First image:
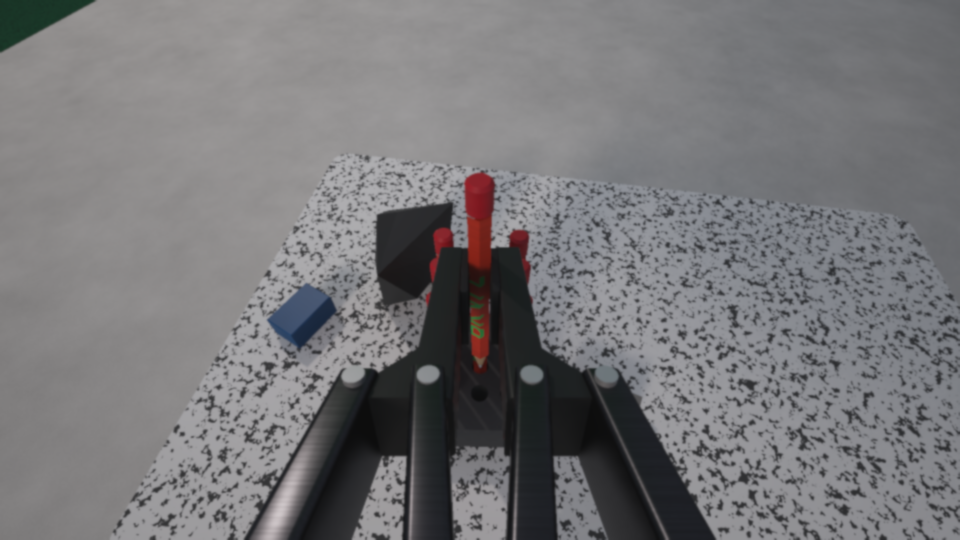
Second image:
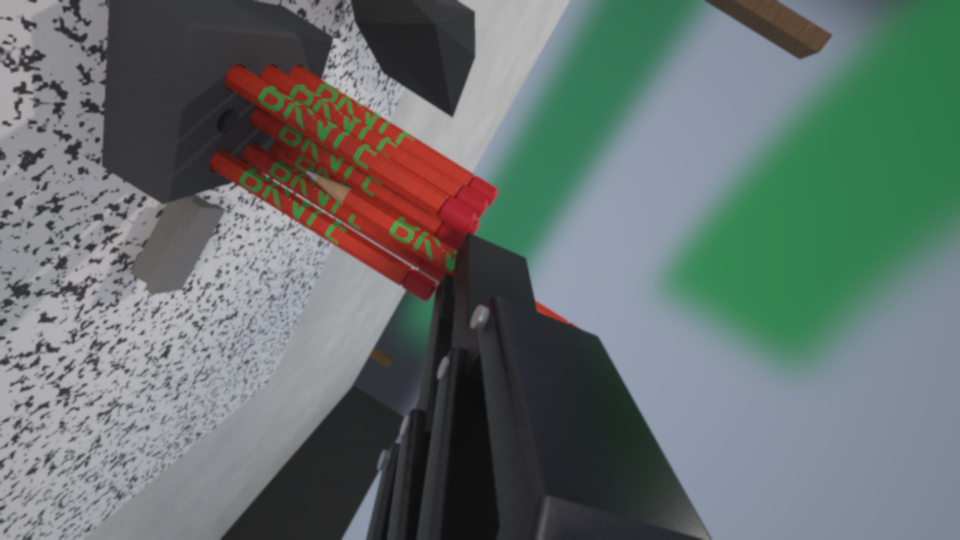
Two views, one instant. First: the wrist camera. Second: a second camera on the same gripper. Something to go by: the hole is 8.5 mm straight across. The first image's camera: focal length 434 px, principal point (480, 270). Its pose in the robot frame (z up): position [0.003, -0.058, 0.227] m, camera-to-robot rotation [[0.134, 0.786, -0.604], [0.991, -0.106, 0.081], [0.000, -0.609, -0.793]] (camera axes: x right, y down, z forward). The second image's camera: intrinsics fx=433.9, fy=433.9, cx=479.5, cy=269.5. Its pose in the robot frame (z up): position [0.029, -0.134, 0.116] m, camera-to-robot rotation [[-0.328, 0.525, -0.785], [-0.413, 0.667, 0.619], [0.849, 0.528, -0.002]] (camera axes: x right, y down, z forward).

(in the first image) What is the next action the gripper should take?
It's lined up and straight, so push it straight in.
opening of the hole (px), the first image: (479, 393)
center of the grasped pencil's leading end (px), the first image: (480, 366)
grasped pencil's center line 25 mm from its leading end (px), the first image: (480, 339)
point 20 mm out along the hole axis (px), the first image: (479, 376)
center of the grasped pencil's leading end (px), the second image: (307, 172)
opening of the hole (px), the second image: (227, 121)
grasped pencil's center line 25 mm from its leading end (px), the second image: (374, 214)
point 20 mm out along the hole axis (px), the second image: (281, 155)
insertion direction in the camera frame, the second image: [-0.85, -0.53, 0.00]
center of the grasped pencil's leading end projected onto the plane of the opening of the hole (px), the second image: (227, 122)
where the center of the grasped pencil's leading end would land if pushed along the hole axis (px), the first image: (480, 393)

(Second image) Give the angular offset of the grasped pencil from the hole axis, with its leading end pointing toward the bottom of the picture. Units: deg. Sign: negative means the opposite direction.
0
